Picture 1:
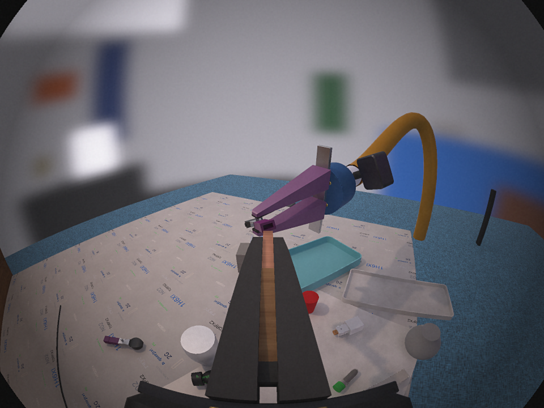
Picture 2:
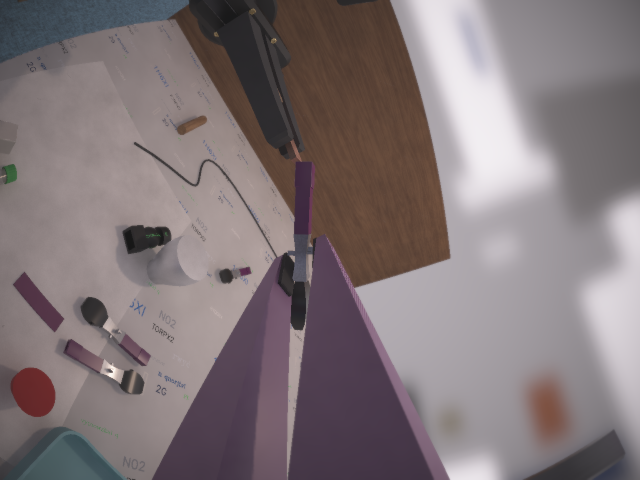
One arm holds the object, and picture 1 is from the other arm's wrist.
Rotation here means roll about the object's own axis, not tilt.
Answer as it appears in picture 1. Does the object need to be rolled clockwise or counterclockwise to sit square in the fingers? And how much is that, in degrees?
clockwise, 9 degrees
